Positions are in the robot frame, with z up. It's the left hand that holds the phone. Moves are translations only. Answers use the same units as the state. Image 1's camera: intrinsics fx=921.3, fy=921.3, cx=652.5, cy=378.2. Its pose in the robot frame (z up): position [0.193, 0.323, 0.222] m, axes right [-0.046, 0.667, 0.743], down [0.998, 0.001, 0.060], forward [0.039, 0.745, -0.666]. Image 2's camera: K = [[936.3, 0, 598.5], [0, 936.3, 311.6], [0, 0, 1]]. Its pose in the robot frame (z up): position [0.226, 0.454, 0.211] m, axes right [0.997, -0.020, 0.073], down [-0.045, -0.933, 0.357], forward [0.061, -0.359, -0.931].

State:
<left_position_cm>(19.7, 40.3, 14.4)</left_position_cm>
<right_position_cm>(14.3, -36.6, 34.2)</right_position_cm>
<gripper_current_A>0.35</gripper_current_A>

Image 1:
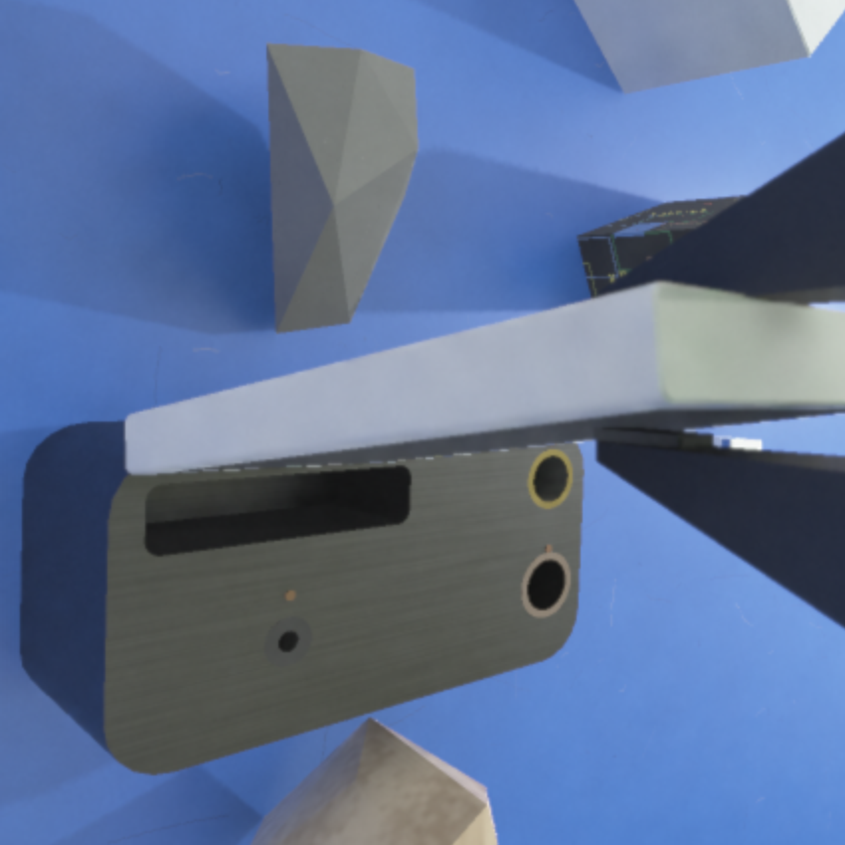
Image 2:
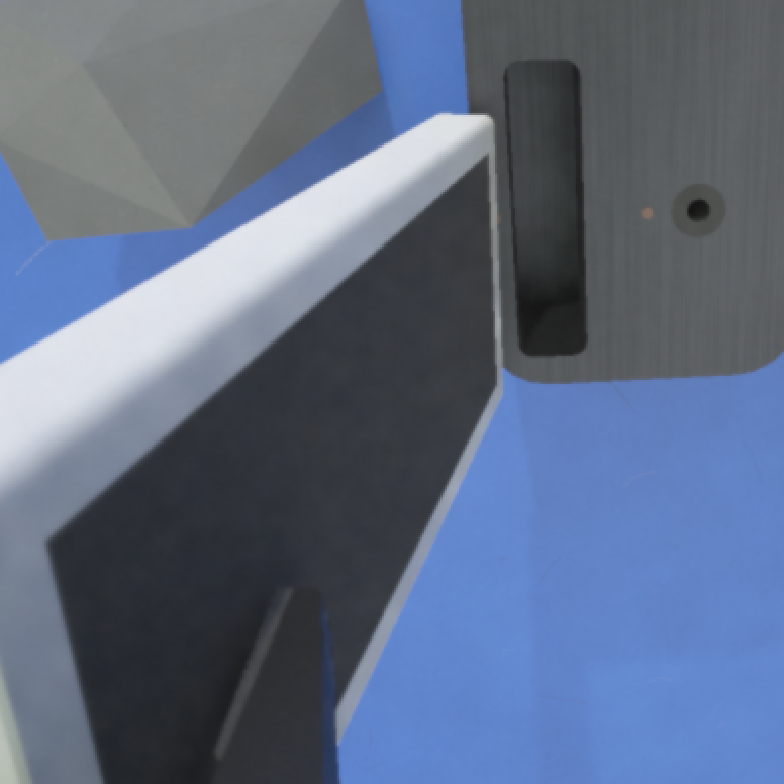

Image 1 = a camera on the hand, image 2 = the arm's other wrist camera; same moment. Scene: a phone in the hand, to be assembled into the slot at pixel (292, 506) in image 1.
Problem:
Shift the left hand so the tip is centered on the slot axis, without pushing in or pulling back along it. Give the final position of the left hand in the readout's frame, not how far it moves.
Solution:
(21.1, 41.0, 14.4)

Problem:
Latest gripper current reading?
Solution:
0.35 A

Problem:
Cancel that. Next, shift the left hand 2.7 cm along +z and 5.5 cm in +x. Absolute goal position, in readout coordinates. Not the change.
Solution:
(25.2, 40.3, 17.1)
